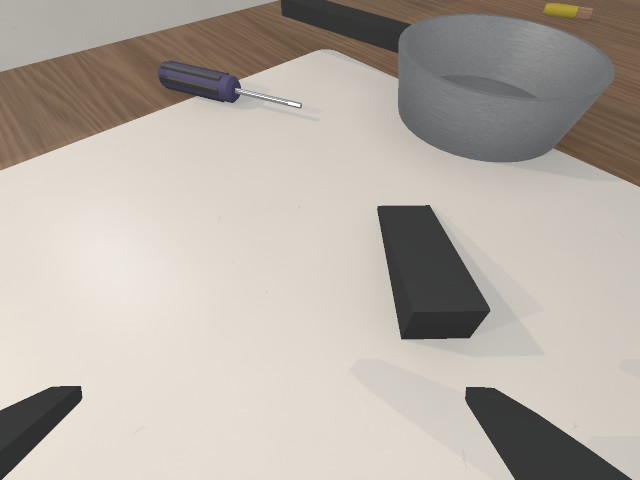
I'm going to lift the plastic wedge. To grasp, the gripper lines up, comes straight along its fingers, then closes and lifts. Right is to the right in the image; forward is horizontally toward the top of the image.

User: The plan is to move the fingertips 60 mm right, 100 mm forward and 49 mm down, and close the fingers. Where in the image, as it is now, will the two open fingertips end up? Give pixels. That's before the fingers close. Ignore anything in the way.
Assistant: (322, 226) and (499, 227)

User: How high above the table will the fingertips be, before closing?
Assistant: 8 mm

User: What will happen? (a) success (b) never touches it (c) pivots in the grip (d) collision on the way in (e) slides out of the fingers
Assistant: a
